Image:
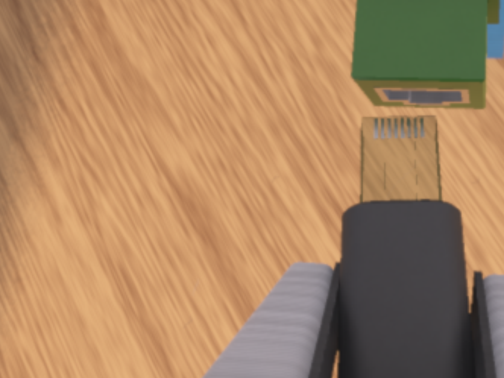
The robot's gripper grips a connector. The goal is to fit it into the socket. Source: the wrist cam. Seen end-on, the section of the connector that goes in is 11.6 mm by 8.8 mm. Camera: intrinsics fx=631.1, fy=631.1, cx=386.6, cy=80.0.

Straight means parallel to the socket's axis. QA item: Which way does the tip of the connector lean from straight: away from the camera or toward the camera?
The tip leans 20° away from the camera.
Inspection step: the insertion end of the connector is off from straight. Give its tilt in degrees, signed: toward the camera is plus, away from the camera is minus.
-20°
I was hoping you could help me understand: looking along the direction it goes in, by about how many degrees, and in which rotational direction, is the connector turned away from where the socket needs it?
7° clockwise
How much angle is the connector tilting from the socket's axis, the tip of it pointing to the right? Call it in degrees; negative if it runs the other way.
-4
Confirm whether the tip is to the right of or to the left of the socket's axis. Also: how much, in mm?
left, 4 mm
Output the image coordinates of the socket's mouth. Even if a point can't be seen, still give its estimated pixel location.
(423, 95)
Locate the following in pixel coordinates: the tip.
(398, 126)
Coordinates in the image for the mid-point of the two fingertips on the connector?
(406, 296)
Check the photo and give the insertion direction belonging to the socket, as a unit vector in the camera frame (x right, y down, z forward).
[0.06, -0.97, 0.25]
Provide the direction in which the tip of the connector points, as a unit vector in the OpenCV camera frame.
[-0.01, -0.82, 0.57]
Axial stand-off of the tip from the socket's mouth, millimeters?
5 mm
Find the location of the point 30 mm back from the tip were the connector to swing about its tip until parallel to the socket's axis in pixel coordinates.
(387, 328)
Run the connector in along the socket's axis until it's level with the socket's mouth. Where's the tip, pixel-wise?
(400, 96)
